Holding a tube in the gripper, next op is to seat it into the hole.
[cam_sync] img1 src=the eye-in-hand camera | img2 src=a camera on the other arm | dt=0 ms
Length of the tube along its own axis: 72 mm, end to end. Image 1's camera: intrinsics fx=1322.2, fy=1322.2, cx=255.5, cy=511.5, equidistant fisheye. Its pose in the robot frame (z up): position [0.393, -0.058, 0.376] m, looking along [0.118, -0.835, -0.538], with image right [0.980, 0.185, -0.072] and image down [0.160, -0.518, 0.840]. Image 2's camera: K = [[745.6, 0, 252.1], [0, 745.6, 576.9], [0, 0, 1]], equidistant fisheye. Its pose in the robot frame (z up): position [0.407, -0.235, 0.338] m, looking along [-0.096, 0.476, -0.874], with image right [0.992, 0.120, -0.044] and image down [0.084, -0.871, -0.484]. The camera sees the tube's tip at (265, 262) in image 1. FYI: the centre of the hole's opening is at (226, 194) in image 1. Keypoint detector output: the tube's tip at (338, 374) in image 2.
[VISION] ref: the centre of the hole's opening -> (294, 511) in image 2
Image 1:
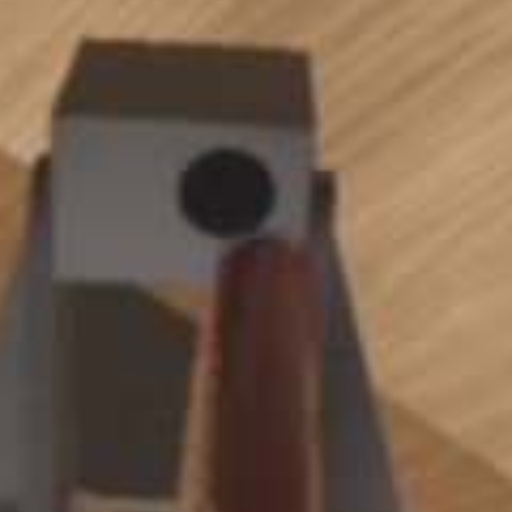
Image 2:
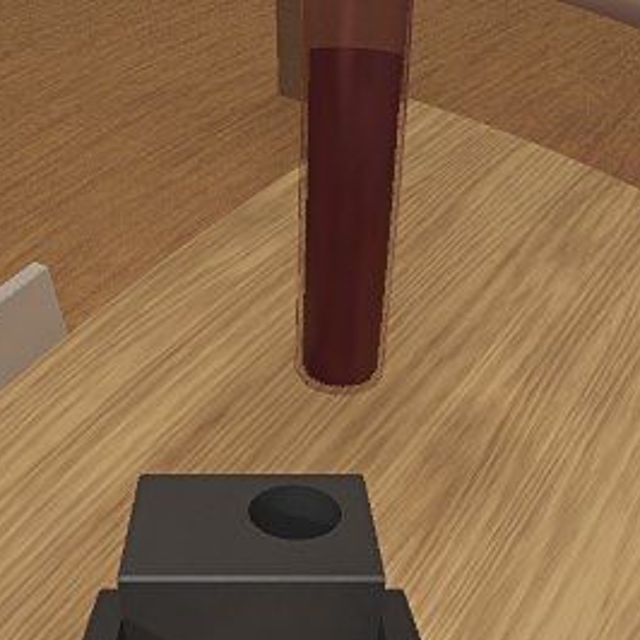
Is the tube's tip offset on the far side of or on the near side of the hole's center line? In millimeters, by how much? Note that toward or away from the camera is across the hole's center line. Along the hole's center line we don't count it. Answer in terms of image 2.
1 mm to the far side

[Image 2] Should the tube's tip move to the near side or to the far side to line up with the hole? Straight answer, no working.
Near side

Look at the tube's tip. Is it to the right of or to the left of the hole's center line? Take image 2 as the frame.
Right

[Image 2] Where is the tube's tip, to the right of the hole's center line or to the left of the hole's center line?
Right

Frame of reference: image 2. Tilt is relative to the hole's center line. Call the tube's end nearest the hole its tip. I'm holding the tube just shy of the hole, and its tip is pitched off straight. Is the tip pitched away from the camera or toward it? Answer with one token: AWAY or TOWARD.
AWAY

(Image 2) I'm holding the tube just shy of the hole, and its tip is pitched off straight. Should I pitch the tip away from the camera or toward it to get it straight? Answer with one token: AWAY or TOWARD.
TOWARD
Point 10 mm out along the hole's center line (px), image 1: (224, 226)
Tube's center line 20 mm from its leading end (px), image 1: (262, 365)
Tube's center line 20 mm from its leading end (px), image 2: (347, 224)
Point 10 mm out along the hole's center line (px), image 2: (297, 449)
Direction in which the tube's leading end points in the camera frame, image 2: [0.01, 0.69, 0.72]
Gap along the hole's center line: 21 mm
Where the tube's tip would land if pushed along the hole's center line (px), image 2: (329, 508)
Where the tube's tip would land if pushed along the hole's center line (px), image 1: (264, 191)

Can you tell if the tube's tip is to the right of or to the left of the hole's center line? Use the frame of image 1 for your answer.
Right
